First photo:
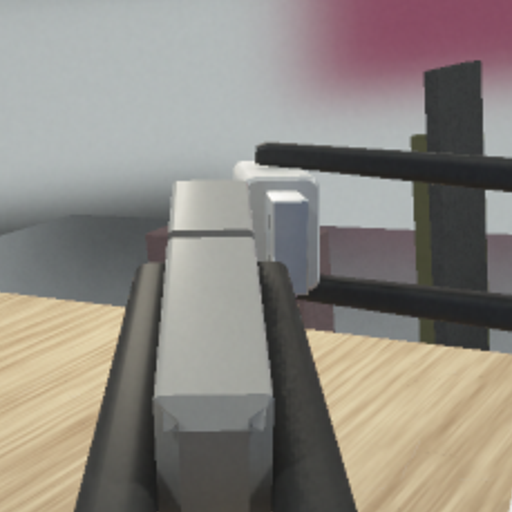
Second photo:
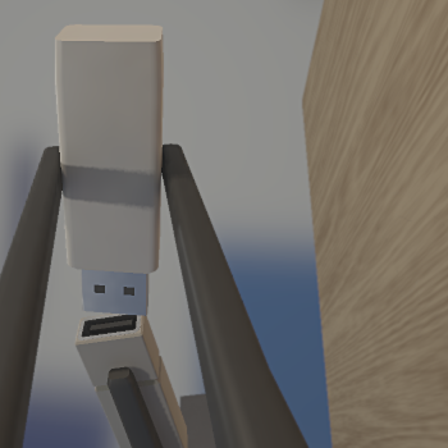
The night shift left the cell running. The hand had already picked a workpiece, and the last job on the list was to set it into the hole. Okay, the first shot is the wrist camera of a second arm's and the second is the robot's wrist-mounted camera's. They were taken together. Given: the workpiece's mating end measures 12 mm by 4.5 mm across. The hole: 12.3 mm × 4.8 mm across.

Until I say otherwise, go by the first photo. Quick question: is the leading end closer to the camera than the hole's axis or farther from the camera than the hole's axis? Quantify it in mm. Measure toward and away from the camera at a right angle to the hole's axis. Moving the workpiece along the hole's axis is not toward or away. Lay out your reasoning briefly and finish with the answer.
The first photo: leading end at (290, 248), hole at (211, 246)
The second photo: leading end at (116, 305), hole at (109, 325)
Let g be the gap along the axis, d the offset away from the first photo's camera, and s the offset to the right in the first photo
s ≈ 9.0 mm
In the first photo it looks -0.4 mm out along the axis: 0.42 g - 0.9 d + 0.1 s = -0.4
In the second photo it looks 2.7 mm out along the axis: 0.76 g - 0.32 d - 0.57 s = 2.7
Solving: g = 13.6 mm, d = 7.8 mm
=> 7.8 mm farther
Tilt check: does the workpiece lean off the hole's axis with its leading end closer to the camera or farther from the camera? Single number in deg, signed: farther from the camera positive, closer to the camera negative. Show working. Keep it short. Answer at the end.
Leading end at (290, 248)
50 mm back along its center line: (262, 204)
If it were straight, that would be at (265, 126)
The difference has a component of 73.3 px farther from the camera
At about 5.38 px/mm, that's 73.3 / 5.38 = 13.6 mm
Its tail end leans asin(13.6 / 50) = 16° that way, so its leading end points closer to the camera
=> -16
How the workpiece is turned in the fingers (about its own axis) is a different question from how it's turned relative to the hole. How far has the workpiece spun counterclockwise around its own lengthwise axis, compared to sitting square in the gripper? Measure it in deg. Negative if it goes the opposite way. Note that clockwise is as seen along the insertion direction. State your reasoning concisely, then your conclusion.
Across its leading end, its midline runs from (272, 248) to (308, 248)
Square in the fingers, that would run from (272, 246) to (308, 250)
So it's rolled about 8° clockwise
=> -8
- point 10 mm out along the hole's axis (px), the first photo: (210, 210)
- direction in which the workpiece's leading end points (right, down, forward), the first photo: [0.01, 0.16, -0.99]
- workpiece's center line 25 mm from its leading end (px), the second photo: (113, 190)
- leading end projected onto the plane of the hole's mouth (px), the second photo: (136, 358)
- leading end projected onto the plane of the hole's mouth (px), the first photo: (301, 300)
